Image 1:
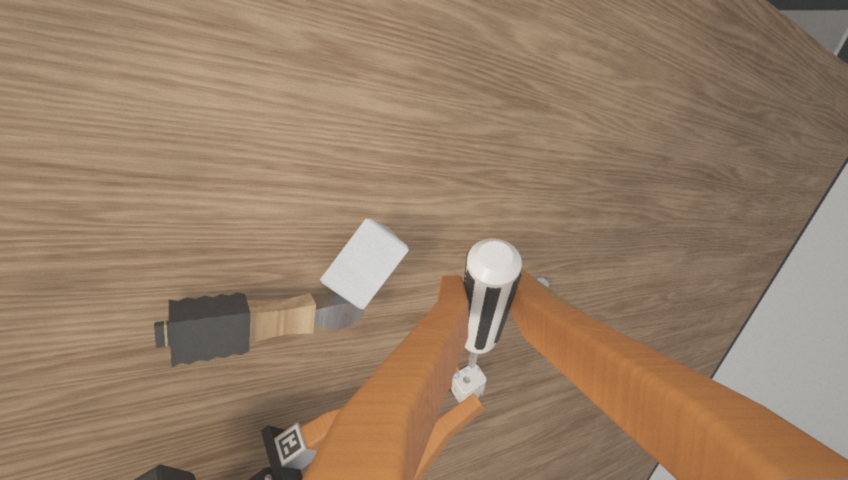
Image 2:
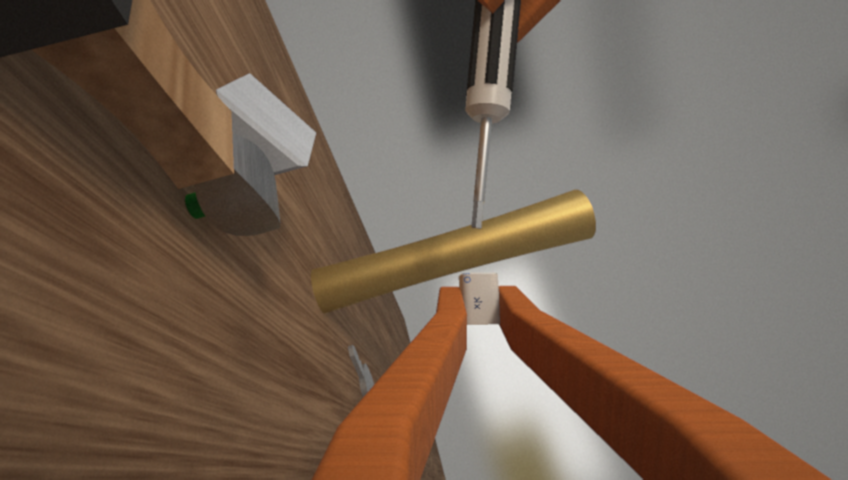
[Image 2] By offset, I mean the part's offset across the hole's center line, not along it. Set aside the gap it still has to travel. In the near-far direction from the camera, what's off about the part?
It's too far from the camera.
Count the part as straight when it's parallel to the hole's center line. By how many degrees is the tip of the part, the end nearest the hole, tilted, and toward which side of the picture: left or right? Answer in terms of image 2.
7° to the left
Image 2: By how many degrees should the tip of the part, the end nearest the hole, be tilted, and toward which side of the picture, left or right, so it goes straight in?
7° to the right
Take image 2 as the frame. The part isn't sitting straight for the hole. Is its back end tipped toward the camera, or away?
Toward
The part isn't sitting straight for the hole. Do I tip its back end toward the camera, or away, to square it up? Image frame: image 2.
Away
